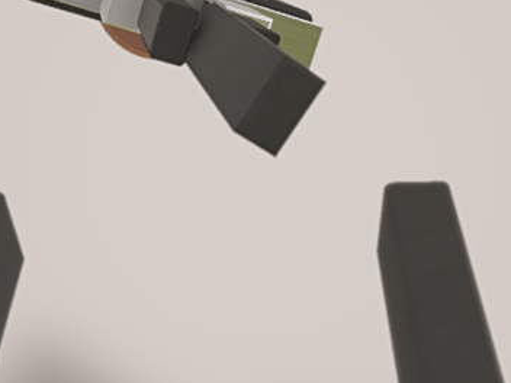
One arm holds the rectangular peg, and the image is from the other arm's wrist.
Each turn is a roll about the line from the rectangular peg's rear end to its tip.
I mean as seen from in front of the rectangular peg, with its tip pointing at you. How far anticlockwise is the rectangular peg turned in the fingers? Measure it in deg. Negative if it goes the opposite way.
-16

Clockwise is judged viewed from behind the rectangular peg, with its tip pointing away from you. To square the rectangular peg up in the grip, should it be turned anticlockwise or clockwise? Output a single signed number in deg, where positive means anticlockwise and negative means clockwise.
-16

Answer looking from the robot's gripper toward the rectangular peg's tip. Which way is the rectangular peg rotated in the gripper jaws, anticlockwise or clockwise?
anticlockwise

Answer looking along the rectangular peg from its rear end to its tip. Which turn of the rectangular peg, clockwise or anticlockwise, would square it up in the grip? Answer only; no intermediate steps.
clockwise
